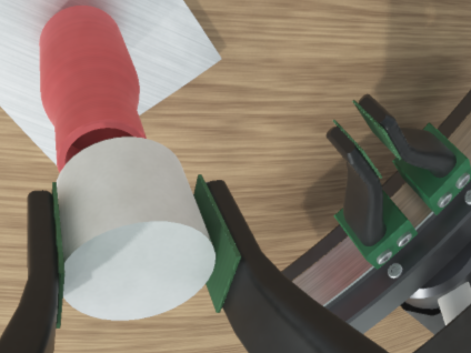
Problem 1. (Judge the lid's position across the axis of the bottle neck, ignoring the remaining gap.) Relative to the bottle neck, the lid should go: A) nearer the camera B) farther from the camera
B

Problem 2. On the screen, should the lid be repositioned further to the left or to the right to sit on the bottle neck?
It should be repositioned further to the left.

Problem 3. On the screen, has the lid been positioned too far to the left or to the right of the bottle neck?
It has been positioned too far to the right.

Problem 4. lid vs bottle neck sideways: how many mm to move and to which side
2 mm, left
